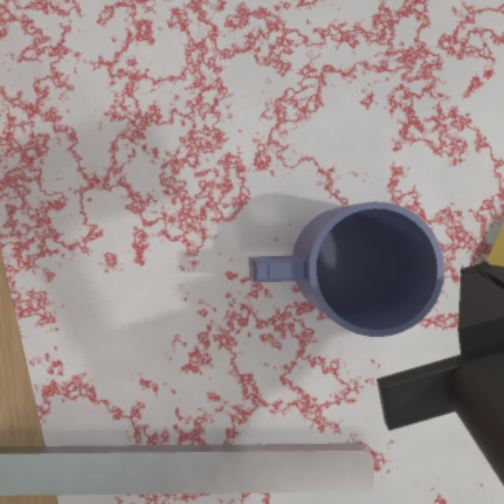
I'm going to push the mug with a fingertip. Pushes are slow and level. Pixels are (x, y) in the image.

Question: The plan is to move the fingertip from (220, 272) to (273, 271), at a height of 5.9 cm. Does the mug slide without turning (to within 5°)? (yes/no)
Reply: yes
